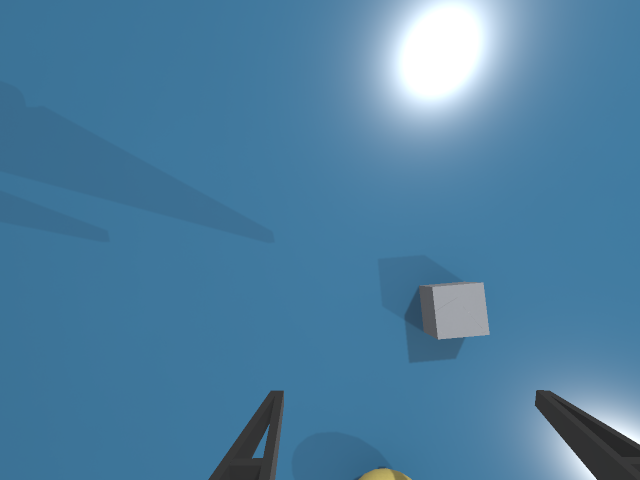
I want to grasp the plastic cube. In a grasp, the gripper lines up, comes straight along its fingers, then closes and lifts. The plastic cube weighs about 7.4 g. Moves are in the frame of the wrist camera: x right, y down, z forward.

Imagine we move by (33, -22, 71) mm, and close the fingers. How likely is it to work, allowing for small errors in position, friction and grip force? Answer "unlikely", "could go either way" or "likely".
could go either way

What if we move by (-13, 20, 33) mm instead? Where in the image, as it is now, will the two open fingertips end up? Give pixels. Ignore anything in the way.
(253, 418) and (440, 418)

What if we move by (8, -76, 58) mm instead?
(318, 142) and (476, 143)

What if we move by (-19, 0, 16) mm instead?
(220, 375) and (436, 375)

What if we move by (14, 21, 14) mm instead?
(340, 455) and (560, 454)

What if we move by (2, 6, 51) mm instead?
(301, 359) and (465, 358)

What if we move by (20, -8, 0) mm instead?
(368, 364) and (619, 364)

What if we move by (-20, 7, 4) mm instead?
(206, 421) and (449, 421)
